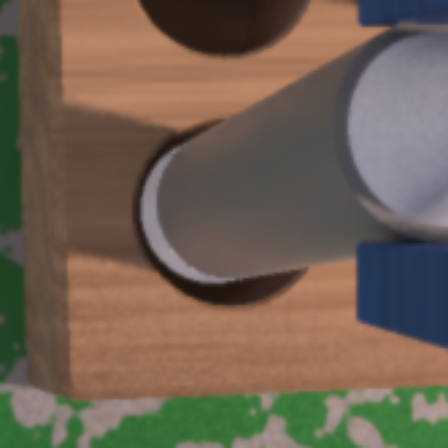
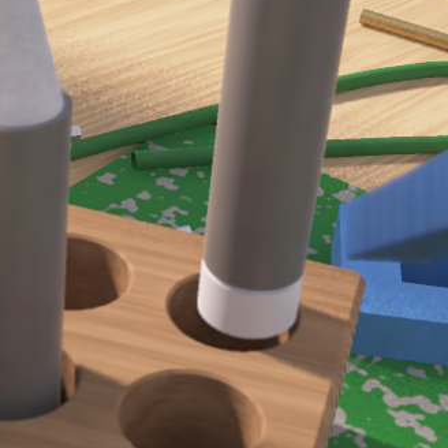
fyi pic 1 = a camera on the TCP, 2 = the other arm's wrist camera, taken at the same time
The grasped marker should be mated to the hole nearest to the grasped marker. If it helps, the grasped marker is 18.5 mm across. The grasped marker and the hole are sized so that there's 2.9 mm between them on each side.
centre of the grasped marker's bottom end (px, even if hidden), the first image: [210, 210]
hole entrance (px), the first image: [229, 211]
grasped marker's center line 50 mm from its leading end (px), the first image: [316, 173]
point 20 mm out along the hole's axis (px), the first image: [265, 200]
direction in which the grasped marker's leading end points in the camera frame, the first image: [-0.22, 0.07, 0.97]
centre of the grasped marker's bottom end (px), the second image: [246, 311]
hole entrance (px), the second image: [233, 309]
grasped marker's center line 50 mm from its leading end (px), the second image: [282, 60]
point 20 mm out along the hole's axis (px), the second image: [247, 217]
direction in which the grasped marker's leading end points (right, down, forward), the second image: [-0.12, 0.73, 0.67]
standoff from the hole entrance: 0.3 mm
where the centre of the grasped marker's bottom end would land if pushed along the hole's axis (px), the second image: [246, 313]
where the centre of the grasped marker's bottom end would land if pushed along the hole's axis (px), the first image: [210, 211]
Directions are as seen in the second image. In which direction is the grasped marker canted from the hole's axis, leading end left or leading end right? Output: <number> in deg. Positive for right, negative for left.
1
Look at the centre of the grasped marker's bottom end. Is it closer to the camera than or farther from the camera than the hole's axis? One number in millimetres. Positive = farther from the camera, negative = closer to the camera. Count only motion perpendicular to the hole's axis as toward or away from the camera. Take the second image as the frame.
-0.4
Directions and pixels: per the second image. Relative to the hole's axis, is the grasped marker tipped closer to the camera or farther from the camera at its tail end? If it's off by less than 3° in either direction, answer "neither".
neither
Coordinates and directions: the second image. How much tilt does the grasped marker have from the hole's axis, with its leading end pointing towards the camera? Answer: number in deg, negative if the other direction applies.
-1
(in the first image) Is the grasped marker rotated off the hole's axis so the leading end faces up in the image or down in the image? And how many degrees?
down, 1°
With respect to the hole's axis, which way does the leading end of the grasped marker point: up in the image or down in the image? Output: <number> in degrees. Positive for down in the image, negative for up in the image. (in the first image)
1
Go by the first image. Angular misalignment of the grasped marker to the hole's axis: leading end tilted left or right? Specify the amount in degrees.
left, 1°
